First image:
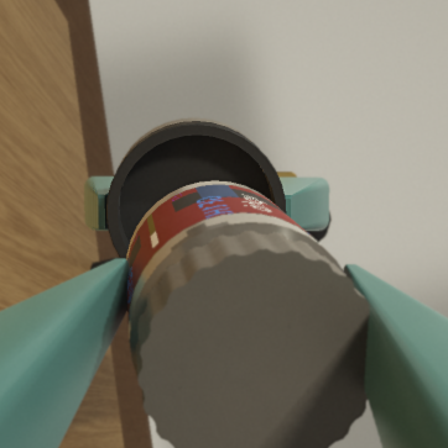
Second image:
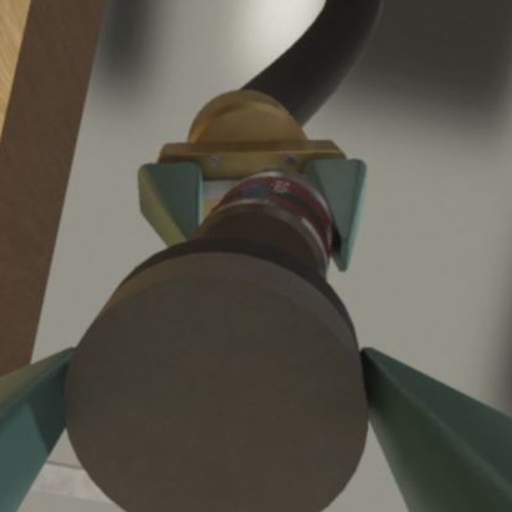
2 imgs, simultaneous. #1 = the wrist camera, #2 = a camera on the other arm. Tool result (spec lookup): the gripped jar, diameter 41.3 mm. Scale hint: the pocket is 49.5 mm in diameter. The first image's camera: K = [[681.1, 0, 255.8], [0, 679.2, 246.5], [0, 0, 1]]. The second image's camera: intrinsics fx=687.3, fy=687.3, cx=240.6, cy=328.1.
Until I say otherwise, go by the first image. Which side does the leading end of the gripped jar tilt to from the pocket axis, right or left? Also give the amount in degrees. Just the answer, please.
left, 5°
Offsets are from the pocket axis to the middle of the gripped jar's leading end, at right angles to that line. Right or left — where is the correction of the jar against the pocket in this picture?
Left
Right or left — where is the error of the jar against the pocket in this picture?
Right
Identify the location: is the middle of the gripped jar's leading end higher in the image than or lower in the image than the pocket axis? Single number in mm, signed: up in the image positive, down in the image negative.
-1
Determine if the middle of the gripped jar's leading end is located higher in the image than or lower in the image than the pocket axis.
lower
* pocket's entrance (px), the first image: (197, 214)
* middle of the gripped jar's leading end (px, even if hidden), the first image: (213, 264)
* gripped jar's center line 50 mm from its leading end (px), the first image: (252, 344)
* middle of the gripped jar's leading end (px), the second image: (253, 276)
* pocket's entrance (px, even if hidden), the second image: (226, 362)
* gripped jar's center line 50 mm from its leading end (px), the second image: (274, 229)
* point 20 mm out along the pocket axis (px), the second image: (235, 325)
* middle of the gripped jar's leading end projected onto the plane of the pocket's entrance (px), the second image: (235, 358)
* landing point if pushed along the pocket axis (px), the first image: (203, 217)
